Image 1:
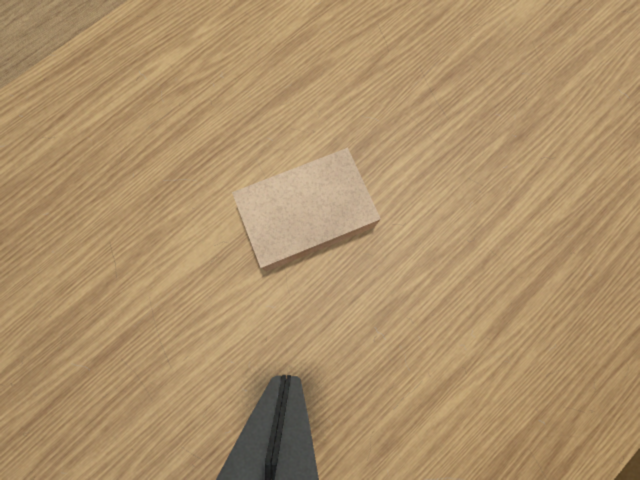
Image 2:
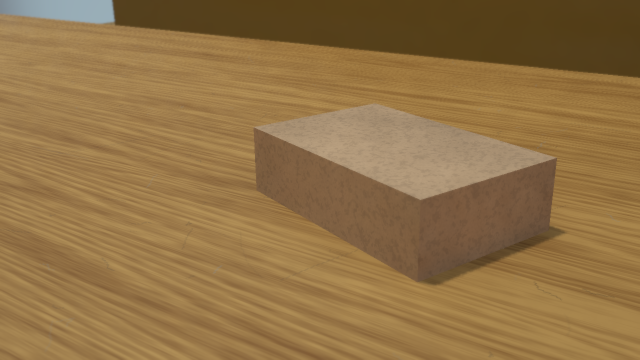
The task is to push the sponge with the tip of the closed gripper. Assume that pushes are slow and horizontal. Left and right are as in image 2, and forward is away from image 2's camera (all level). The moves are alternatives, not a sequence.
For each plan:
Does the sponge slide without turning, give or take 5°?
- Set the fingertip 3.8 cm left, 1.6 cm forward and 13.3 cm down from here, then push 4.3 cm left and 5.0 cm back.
No
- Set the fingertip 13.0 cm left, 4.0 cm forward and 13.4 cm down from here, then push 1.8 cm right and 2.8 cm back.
Yes
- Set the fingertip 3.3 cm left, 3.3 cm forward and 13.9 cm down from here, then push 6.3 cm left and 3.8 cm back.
No
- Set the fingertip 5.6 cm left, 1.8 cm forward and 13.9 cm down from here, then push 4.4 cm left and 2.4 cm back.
No
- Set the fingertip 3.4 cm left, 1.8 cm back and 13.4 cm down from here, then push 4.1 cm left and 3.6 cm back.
No
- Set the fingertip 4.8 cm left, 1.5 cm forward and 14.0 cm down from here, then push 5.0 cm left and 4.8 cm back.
No
